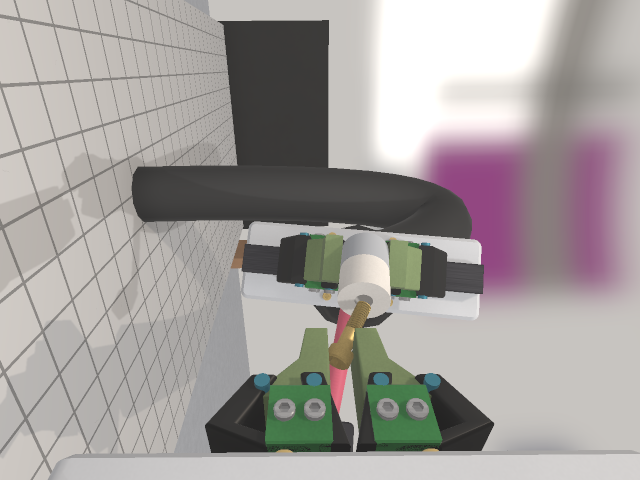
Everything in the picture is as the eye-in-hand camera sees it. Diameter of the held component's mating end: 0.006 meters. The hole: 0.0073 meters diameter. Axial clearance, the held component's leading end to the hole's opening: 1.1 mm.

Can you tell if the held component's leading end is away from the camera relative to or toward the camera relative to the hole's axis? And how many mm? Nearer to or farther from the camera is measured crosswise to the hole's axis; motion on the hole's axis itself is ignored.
1 mm away

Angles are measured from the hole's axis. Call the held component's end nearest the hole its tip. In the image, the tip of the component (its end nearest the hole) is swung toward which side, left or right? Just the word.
right

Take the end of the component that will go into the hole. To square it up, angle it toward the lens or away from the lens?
Away from the lens

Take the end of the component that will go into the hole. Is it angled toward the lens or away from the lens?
Toward the lens
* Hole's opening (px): (363, 301)
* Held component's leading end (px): (364, 305)
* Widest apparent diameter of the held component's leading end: 15 px
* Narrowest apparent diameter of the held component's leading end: 8 px
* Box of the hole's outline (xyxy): [354, 294, 373, 307]
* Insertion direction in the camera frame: [0.12, -0.63, 0.77]
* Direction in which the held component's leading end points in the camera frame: [0.45, -0.66, 0.61]
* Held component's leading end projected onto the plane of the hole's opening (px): (364, 303)
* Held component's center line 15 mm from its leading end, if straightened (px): (363, 336)
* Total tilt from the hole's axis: 21.2°
